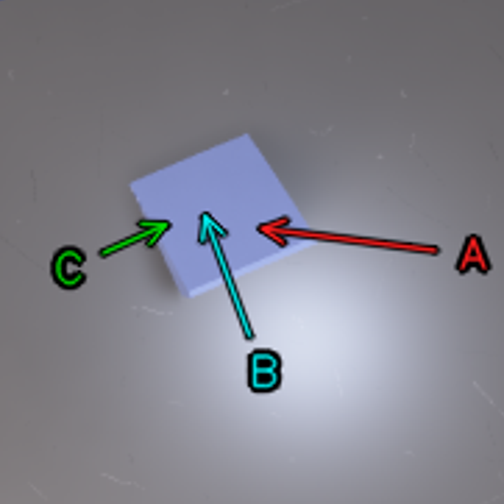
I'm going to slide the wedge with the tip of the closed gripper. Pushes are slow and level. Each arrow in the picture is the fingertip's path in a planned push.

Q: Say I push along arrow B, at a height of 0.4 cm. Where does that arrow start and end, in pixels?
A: From (249, 336) to (205, 216)

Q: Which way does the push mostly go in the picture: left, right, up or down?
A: up

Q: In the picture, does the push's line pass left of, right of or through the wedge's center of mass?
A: Left of it

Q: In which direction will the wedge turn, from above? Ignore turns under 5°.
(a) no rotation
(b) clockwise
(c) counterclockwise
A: b
